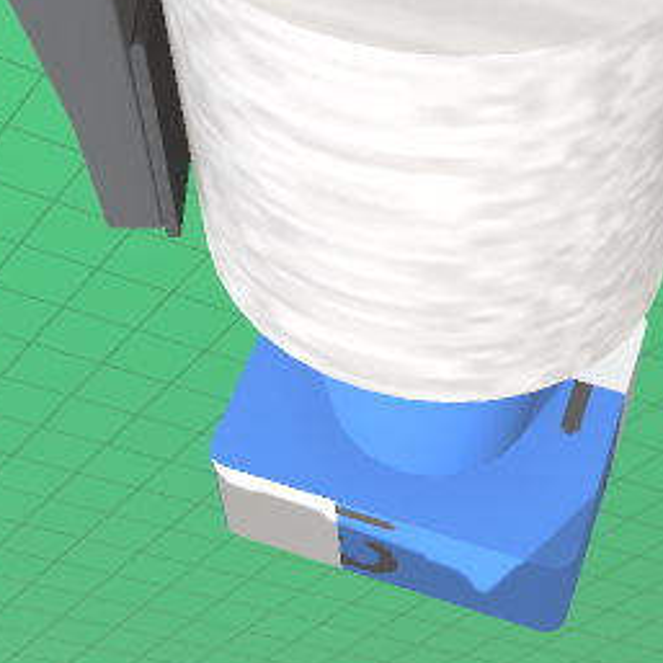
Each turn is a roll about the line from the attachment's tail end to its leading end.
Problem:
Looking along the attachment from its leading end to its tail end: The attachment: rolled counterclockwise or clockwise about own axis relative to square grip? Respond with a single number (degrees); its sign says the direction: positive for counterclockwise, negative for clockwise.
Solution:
18

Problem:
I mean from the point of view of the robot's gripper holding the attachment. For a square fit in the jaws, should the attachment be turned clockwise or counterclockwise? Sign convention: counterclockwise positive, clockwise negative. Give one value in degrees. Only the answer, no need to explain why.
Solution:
18

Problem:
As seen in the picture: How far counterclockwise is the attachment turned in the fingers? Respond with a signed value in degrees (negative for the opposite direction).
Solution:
-18

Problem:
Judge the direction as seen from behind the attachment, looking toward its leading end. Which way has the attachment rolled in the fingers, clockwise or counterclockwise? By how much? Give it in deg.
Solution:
Clockwise, 18 degrees
